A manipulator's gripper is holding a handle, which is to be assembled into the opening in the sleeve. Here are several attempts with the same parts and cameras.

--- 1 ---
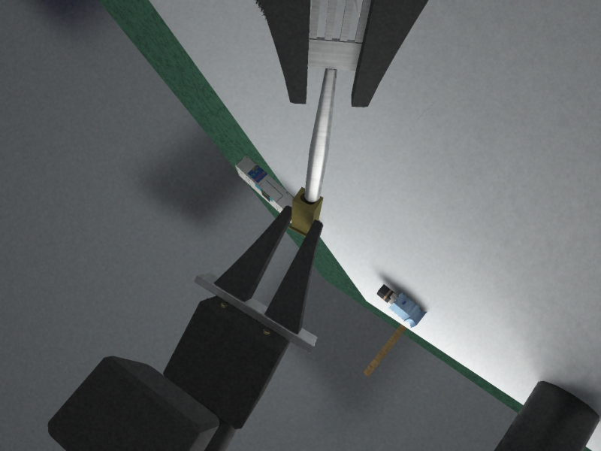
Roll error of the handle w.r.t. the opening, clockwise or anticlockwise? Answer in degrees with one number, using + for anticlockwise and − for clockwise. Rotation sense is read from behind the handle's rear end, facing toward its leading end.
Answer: 26

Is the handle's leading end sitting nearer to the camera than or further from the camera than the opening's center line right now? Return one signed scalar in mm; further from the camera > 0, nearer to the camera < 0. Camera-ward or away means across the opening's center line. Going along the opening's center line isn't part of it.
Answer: -1.5

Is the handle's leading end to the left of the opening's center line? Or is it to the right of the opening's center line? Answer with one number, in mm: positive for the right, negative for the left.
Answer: 2.5

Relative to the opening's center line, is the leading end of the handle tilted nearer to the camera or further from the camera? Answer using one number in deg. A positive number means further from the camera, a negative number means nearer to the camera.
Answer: 0

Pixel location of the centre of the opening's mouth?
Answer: (307, 198)

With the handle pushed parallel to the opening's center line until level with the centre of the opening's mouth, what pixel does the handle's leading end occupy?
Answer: (311, 201)

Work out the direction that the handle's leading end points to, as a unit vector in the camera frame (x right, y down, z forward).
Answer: [-0.05, 0.48, 0.88]

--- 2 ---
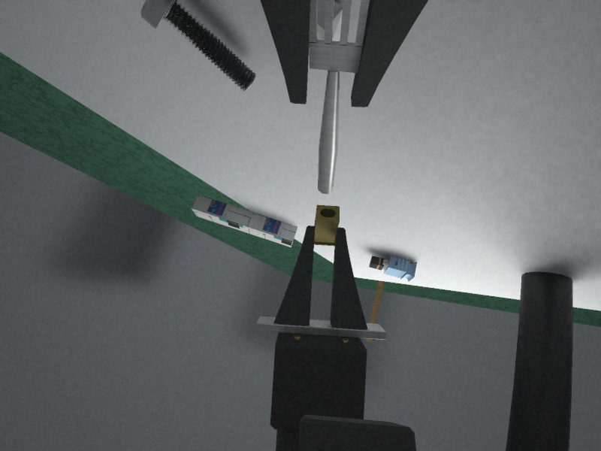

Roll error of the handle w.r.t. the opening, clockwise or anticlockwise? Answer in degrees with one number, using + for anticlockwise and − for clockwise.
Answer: -8

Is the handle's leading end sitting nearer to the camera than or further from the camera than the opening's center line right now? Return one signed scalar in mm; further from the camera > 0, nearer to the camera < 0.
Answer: 2.7

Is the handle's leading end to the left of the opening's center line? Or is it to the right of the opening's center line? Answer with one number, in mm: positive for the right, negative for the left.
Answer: -4.6

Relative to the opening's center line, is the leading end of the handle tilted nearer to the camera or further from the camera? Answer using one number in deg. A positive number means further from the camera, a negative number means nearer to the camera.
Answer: 6

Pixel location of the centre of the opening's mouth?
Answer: (328, 212)

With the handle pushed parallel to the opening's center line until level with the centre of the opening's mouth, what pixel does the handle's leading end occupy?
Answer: (322, 208)

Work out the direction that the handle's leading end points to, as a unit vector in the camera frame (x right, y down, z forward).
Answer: [0.04, 0.40, 0.91]

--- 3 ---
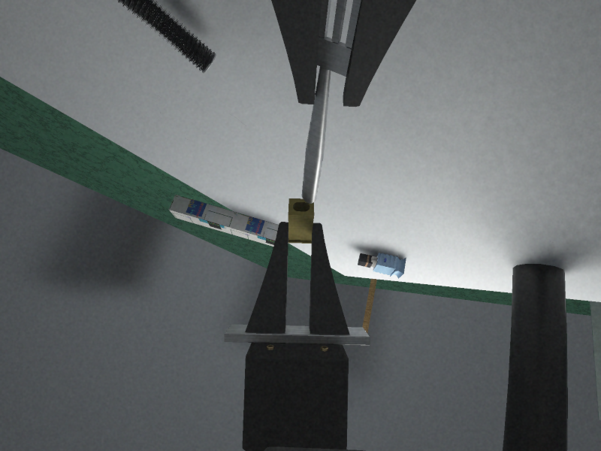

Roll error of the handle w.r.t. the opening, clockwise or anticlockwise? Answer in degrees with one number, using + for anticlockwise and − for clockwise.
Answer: -30

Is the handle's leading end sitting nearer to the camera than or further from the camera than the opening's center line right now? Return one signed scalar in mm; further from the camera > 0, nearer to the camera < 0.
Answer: 4.7

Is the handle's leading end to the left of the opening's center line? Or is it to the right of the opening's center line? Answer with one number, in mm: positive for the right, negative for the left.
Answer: 4.4

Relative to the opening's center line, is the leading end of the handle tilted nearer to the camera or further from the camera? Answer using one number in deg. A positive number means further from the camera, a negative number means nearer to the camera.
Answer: 0

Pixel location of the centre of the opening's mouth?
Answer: (301, 206)

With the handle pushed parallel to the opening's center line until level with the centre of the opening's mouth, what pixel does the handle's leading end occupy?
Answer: (308, 201)

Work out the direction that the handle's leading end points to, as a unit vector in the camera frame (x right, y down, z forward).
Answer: [-0.05, 0.49, 0.87]

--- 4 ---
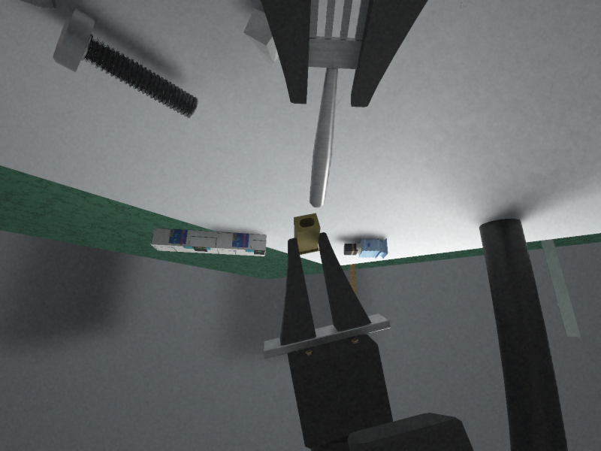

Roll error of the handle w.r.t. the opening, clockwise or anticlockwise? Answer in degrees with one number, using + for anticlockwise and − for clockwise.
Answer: -16

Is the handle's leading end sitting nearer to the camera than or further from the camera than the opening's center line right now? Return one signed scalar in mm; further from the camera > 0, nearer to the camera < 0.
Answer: 0.7

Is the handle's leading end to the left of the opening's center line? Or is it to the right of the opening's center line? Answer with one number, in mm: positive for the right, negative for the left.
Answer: 5.4

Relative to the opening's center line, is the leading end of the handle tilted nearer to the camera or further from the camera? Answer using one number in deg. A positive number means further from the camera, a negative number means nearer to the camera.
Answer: -3

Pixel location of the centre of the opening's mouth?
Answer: (307, 222)

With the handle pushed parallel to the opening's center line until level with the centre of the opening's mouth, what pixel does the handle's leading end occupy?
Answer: (314, 222)

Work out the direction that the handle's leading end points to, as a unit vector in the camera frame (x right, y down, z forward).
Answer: [-0.02, 0.52, 0.85]

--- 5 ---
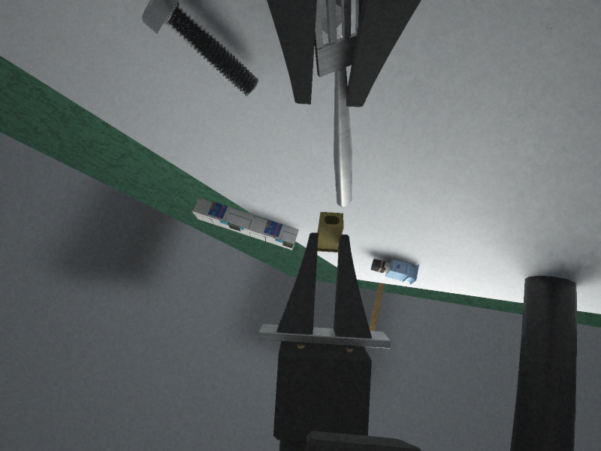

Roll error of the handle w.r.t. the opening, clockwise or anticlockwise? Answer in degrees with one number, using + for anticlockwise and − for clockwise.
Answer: 26

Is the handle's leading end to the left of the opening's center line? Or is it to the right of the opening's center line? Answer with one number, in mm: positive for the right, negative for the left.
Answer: 5.7

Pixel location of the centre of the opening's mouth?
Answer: (331, 220)

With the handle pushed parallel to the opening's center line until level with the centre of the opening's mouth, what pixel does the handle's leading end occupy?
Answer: (339, 221)

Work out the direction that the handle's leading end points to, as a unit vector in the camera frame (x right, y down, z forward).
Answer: [0.15, 0.51, 0.84]

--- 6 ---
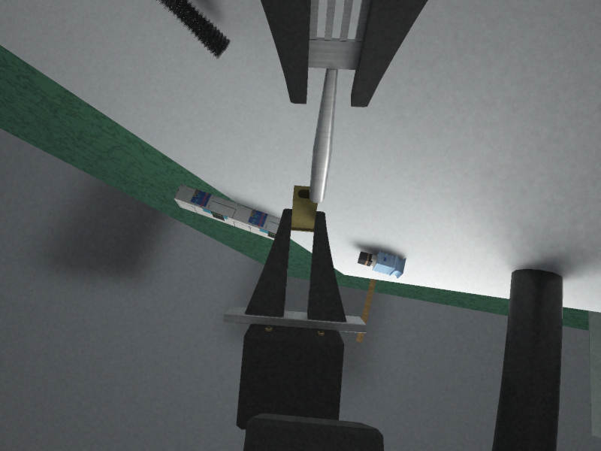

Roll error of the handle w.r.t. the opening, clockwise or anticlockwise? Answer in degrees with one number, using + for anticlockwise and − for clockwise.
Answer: 0

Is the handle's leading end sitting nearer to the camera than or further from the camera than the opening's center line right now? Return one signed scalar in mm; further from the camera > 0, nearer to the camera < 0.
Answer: -4.5

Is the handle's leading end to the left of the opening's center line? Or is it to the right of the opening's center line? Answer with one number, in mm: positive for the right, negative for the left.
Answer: 7.6

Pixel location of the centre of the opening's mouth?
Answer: (305, 194)

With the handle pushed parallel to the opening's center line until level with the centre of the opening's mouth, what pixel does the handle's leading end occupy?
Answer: (316, 201)

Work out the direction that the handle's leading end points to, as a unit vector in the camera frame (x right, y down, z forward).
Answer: [-0.02, 0.49, 0.87]

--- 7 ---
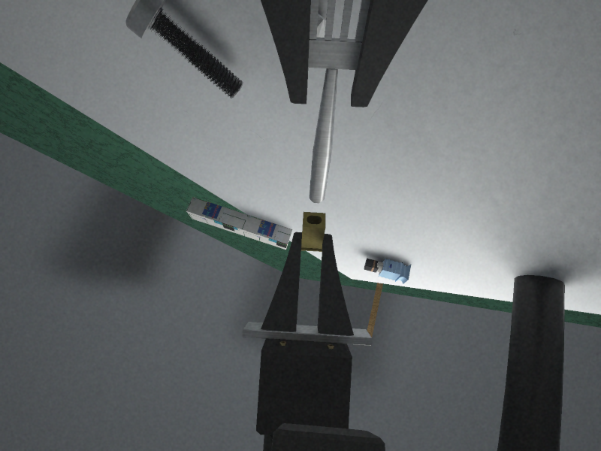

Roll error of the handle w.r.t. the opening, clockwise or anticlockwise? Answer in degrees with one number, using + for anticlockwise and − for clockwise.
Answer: 0

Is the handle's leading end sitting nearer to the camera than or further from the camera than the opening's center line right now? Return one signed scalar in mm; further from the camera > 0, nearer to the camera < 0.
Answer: 0.0

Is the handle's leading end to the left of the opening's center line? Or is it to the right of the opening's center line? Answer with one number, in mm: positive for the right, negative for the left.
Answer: 0.0

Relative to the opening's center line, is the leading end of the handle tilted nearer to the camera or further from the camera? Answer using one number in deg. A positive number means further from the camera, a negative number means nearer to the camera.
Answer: 0

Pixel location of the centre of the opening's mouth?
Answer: (314, 219)

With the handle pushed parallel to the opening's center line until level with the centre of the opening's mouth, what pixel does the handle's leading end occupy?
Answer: (314, 219)

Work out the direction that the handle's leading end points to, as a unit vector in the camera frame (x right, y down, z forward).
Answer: [-0.02, 0.49, 0.87]
